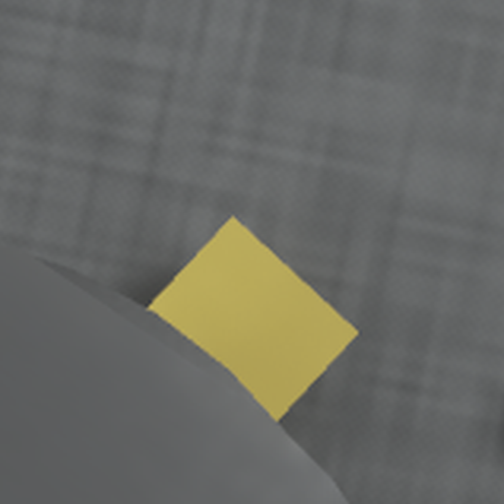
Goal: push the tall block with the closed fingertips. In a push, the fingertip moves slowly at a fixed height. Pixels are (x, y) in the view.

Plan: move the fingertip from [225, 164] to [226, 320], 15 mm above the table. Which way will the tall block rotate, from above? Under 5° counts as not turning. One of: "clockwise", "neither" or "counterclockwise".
neither
